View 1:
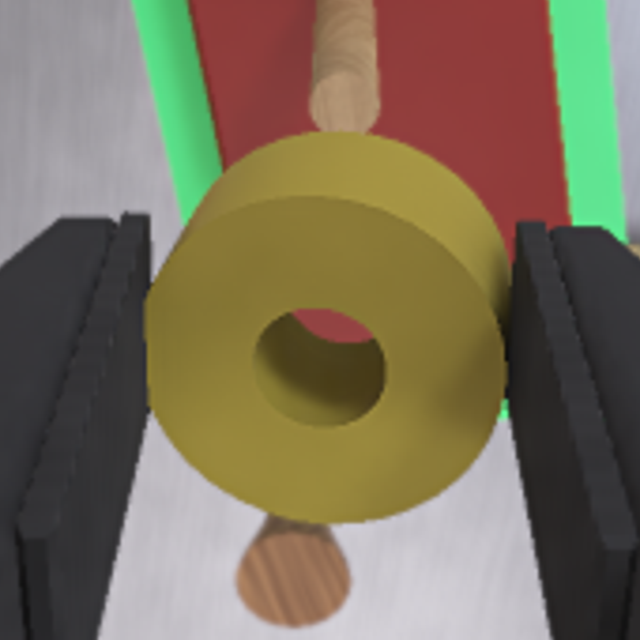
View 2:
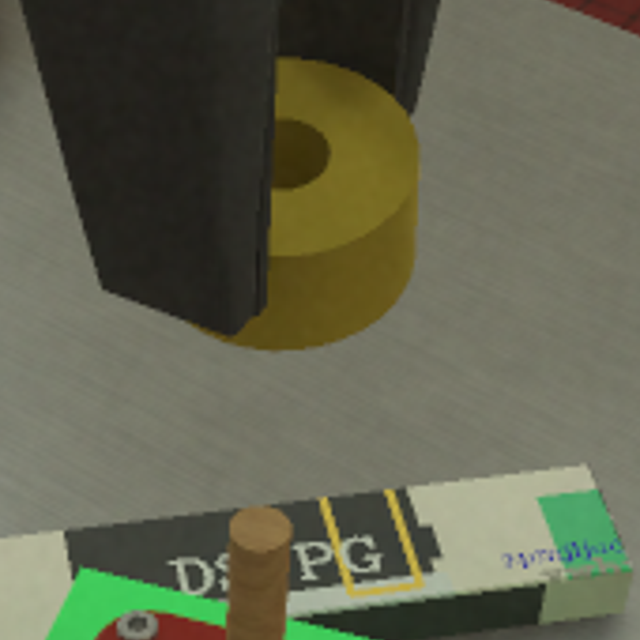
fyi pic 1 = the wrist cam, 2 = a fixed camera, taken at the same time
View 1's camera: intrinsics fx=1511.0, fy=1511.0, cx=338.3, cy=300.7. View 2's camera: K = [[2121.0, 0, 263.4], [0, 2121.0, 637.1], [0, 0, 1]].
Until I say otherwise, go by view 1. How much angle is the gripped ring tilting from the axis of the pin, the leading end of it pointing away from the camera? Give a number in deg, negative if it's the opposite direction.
0

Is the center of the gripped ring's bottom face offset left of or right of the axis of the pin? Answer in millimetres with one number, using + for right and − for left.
0.0

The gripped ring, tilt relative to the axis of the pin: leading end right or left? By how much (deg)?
Right, 8°

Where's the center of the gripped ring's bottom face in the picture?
(344, 288)

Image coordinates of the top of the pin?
(344, 105)

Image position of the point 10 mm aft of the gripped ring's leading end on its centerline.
(325, 348)

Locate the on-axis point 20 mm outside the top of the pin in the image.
(344, 179)

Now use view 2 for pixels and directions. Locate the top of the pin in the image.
(260, 528)

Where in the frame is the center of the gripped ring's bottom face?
(282, 252)

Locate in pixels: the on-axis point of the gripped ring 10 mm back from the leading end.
(280, 178)

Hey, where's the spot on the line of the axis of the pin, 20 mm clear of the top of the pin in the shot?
(266, 398)

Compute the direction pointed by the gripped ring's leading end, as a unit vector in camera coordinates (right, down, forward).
[0.03, 0.55, 0.83]

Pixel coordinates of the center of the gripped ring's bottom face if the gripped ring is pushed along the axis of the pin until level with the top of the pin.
(269, 531)

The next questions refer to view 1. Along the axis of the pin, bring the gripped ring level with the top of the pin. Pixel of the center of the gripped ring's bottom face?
(344, 116)
